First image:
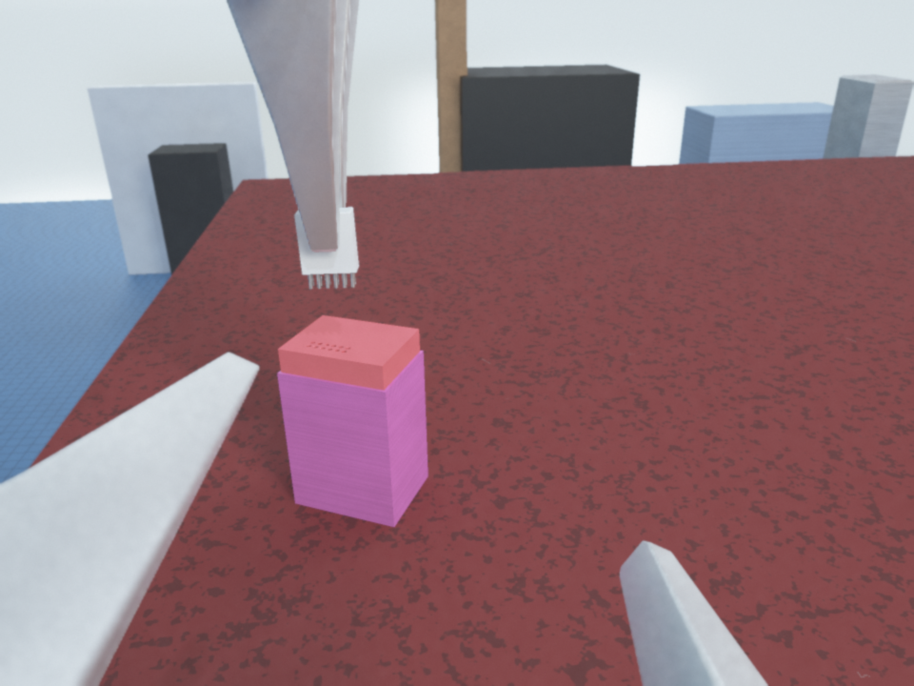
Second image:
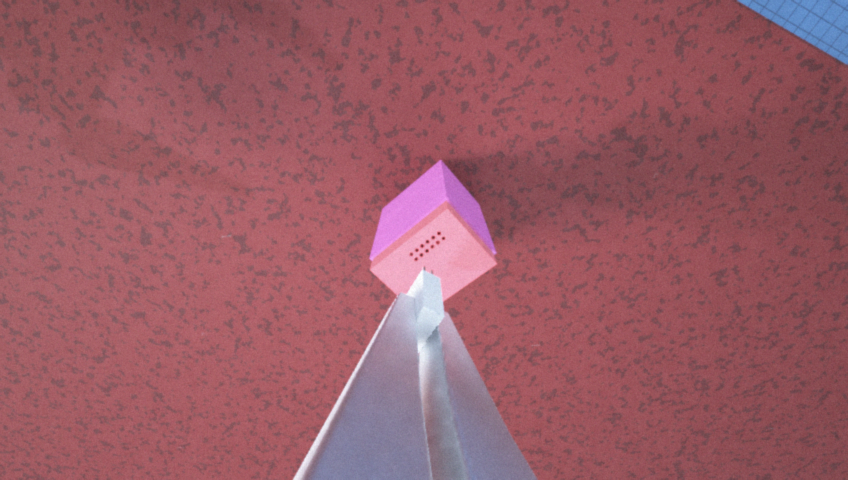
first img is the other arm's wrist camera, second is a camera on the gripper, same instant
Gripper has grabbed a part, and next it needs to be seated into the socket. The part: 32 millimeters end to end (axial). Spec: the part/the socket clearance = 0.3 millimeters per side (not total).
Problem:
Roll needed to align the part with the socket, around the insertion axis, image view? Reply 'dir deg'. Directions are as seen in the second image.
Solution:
cw 20
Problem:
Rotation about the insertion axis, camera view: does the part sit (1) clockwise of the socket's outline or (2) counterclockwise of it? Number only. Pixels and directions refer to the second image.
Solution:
2
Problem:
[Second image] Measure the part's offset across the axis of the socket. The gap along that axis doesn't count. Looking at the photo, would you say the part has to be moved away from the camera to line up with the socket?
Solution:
No
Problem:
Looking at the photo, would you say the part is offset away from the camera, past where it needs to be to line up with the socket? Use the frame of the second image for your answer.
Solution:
Yes
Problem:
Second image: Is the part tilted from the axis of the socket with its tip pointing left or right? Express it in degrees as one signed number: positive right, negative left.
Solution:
-1
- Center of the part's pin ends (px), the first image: (332, 286)
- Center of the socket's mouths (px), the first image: (328, 346)
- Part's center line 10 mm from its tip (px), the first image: (330, 263)
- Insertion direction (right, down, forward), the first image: [0.01, 0.90, 0.43]
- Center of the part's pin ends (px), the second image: (417, 285)
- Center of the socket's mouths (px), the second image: (427, 246)
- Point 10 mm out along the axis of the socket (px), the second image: (427, 256)
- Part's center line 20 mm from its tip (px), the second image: (418, 314)
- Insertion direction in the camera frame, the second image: [0.01, -0.45, 0.90]
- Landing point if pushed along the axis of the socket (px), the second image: (418, 252)
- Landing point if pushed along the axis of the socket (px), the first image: (338, 348)
